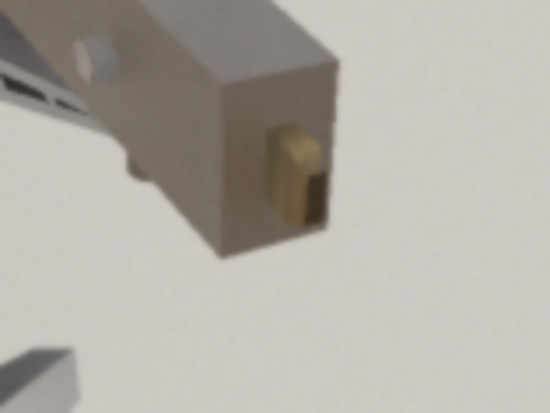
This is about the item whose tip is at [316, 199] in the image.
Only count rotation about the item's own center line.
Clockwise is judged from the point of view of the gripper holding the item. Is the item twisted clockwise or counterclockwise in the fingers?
Counterclockwise

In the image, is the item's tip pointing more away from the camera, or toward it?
Toward

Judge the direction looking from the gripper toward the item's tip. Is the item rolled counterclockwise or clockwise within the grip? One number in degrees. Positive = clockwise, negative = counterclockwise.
-16.9

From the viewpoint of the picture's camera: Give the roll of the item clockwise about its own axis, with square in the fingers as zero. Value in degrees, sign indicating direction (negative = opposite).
16.9
